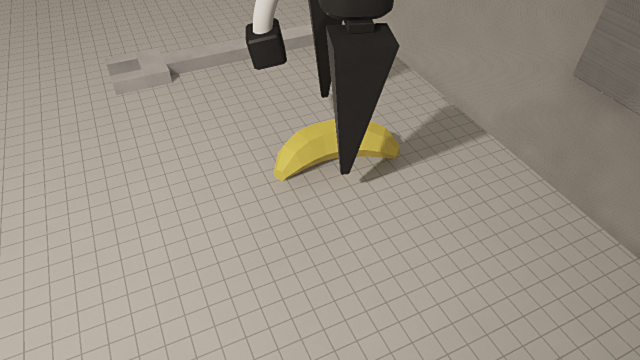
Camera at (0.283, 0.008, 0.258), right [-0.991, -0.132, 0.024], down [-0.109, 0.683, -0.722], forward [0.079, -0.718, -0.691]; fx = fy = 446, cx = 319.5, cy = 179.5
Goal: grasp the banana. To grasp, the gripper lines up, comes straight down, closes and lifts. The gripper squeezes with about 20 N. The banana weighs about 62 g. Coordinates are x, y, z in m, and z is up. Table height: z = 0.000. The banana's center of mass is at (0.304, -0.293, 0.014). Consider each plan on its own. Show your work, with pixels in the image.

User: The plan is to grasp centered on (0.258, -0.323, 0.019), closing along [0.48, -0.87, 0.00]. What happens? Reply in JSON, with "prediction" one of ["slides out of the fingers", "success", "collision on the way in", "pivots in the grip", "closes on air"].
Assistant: Open fingertips: (365, 94) and (419, 159)
Their height above the table: 0.019 m
Way in: clear.
Between the pads: nothing. They close 0.004 m to the side of it.
Answer: {"prediction": "closes on air"}

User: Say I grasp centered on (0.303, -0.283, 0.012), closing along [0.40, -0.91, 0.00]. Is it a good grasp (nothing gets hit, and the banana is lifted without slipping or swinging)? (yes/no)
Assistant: Open fingertips: (318, 117) and (355, 194)
Their height above the table: 0.012 m
Way in: clear.
The fingers overlap it by 0.017 m from their tips.
Width at the pads: 0.034 m
Once gripped, the pads press on it head-on.
Weight: about 62 g
Center of mass: (334, 143), 0.010 m horizontally from the middle of where it's gripped
The pads can hold that.
Answer: yes
